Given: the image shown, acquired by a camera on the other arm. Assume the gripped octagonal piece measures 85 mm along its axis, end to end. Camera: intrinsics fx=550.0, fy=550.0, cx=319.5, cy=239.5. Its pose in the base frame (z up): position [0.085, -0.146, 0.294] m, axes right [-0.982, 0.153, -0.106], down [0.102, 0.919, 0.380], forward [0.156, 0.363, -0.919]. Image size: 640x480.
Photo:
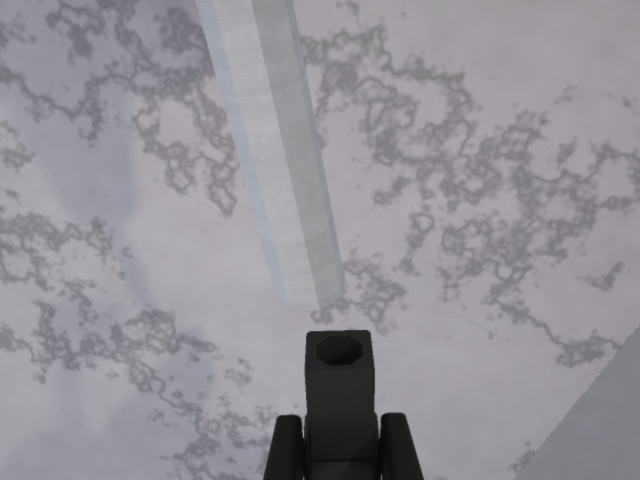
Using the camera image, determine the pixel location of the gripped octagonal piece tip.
(311, 291)

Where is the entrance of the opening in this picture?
(338, 349)

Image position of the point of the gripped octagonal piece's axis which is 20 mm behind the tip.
(278, 146)

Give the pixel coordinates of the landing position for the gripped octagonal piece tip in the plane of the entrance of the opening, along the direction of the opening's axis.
(319, 446)

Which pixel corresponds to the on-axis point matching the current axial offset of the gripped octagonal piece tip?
(334, 215)

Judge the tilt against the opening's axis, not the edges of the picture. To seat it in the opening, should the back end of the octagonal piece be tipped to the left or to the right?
right

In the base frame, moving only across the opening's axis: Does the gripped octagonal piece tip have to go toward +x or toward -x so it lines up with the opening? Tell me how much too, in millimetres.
-x, 1 mm

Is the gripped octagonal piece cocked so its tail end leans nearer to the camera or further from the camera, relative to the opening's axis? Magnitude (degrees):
Nearer, 3.5 degrees

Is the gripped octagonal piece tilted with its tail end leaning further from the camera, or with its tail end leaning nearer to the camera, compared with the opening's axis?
Nearer

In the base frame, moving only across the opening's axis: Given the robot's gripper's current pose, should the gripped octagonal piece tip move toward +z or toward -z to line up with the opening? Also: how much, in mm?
-z, 24 mm

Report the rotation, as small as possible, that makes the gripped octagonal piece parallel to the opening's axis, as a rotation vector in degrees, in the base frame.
[4, -1, -7]

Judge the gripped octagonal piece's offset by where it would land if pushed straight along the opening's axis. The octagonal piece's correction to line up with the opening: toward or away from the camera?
Away
